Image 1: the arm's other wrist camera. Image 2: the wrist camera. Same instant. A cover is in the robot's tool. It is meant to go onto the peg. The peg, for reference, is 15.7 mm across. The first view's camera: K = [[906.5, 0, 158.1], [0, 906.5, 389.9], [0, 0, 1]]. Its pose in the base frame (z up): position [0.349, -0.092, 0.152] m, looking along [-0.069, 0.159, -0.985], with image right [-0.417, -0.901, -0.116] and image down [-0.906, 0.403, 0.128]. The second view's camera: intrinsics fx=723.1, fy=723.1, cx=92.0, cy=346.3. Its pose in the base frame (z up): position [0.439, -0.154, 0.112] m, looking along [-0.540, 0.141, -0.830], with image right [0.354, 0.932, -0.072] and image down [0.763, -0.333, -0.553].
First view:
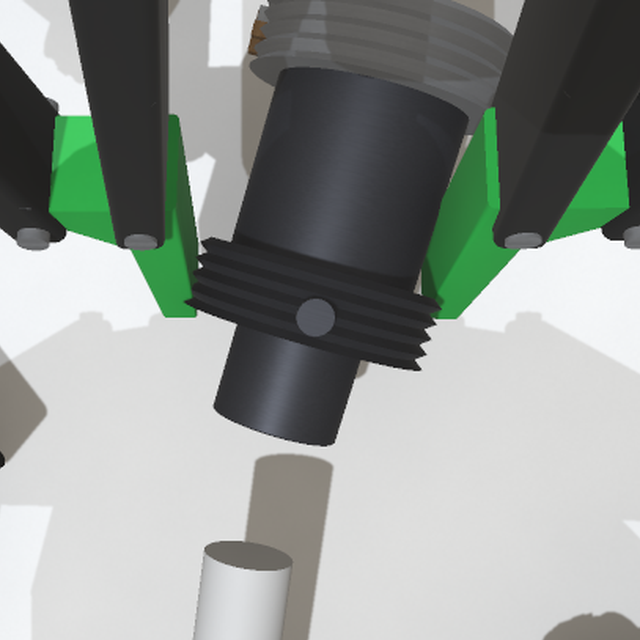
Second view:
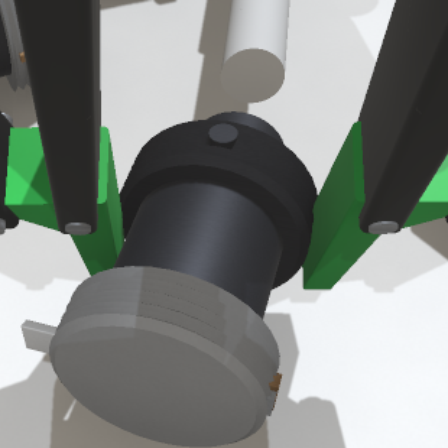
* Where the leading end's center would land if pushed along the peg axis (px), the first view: [256, 550]
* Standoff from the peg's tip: 23 mm
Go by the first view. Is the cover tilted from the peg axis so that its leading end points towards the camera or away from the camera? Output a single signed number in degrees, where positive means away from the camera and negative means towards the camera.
1
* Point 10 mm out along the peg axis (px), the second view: [249, 102]
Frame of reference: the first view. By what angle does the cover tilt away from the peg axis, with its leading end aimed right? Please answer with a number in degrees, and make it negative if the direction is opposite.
-9
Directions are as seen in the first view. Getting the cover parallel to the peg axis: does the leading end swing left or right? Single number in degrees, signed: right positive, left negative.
9
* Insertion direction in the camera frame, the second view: [0.18, -0.83, 0.53]
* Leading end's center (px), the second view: [238, 150]
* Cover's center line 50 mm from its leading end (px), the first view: [358, 142]
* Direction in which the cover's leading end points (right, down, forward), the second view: [0.34, -0.79, 0.52]
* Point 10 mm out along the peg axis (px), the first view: [255, 500]
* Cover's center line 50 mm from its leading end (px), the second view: [180, 312]
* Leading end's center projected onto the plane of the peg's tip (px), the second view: [245, 88]
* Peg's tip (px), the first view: [248, 555]
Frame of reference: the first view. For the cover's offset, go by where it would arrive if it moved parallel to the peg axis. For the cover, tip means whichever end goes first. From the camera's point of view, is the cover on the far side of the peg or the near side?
The far side
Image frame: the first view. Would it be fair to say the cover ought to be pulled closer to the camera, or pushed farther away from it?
pulled
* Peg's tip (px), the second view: [252, 76]
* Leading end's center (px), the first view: [273, 424]
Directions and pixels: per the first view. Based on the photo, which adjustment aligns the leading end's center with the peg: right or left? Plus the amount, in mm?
Left, 1 mm
